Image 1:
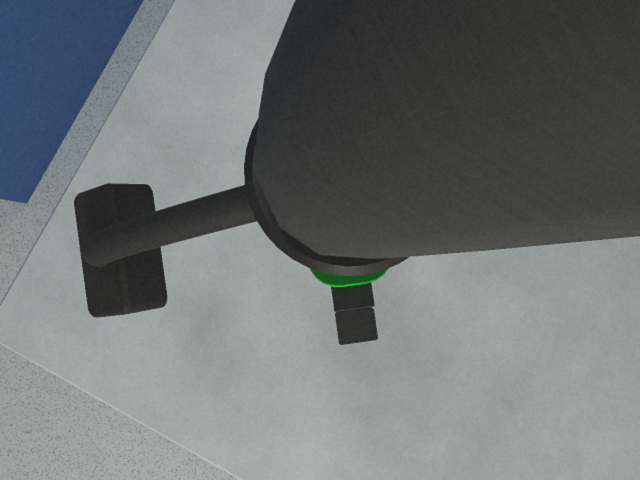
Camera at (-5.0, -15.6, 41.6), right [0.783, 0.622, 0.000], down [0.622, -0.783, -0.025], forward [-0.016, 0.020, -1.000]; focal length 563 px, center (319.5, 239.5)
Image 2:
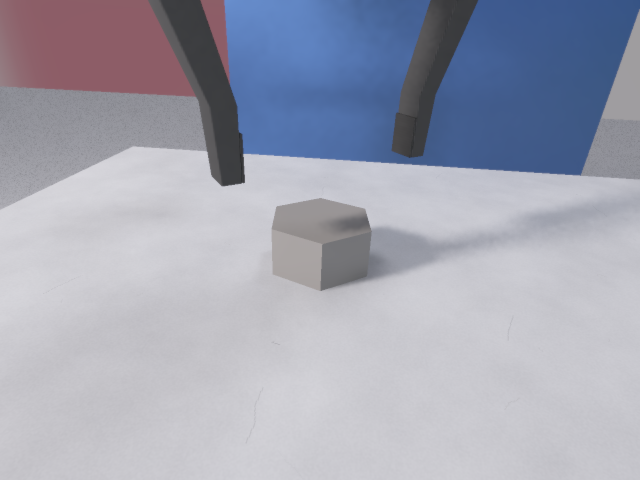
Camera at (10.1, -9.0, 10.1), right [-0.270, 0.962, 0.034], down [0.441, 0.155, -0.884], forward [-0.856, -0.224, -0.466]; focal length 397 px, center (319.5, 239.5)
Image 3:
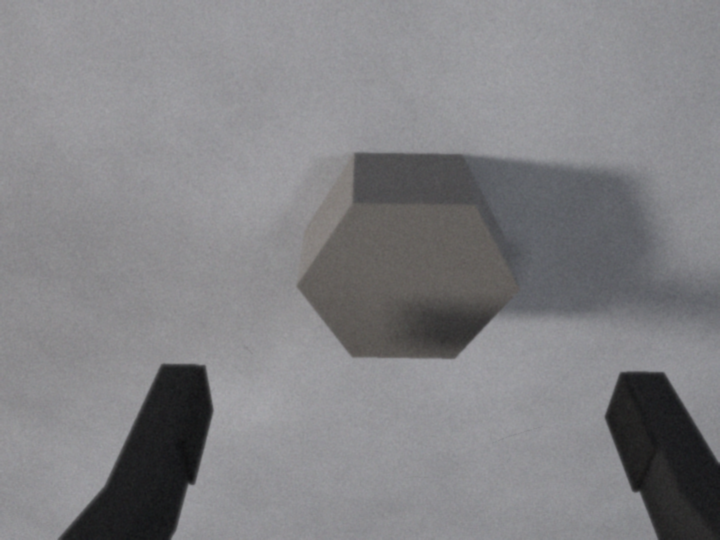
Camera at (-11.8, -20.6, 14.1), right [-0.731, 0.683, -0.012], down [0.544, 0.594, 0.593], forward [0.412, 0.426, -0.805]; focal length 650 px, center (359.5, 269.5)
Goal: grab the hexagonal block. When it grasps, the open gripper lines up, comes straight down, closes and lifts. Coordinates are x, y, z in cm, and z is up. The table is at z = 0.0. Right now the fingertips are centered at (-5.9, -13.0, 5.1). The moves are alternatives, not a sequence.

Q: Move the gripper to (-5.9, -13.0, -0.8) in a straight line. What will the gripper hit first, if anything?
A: The table

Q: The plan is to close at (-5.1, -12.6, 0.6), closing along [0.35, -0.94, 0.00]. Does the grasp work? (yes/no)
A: yes

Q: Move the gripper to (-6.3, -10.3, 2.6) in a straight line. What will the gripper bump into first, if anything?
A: Nothing

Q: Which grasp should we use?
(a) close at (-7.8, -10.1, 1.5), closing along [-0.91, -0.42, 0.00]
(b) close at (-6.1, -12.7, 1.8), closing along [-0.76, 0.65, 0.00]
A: (b)

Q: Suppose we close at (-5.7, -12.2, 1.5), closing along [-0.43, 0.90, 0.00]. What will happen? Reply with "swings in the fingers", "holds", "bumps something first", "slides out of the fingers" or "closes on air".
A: holds

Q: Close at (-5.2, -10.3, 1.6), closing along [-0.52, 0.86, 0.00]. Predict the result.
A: A finger catches its edge, and pushes it aside.

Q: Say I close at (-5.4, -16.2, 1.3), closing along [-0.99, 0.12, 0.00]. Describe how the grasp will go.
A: A finger catches its edge, and pushes it aside.

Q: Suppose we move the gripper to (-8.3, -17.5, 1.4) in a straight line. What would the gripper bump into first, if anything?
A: Nothing

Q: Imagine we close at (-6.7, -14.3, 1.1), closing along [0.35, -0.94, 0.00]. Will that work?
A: Yes

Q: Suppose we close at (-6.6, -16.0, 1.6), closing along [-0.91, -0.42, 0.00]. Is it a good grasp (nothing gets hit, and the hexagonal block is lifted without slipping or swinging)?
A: No.

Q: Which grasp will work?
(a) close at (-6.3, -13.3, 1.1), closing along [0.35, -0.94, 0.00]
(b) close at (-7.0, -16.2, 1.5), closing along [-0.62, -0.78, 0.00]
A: (a)

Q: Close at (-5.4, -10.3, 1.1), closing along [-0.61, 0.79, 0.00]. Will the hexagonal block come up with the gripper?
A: No

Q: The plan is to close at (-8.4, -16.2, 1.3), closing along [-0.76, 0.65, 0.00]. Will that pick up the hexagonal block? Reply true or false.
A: false
